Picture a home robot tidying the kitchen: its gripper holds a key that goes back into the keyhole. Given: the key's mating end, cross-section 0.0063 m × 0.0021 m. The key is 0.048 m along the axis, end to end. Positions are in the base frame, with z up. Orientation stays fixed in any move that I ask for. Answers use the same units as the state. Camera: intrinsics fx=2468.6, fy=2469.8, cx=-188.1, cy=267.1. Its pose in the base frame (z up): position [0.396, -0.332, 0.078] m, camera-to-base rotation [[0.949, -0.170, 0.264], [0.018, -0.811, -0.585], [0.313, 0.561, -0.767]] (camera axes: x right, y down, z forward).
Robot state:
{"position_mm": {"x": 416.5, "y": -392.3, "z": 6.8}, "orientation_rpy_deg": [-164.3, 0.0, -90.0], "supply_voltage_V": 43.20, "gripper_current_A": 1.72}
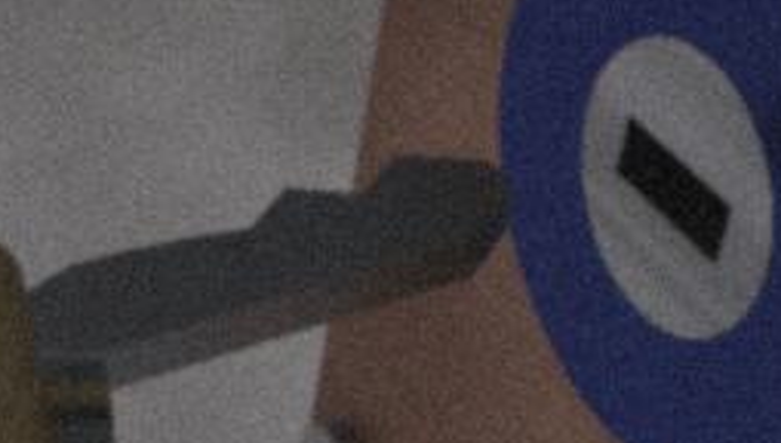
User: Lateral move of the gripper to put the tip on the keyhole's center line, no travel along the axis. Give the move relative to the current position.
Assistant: {"x": 0.0, "y": 0.2, "z": 2.0}

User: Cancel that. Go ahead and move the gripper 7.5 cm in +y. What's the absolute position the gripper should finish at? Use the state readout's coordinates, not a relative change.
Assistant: {"x": 416.5, "y": -317.3, "z": 6.8}
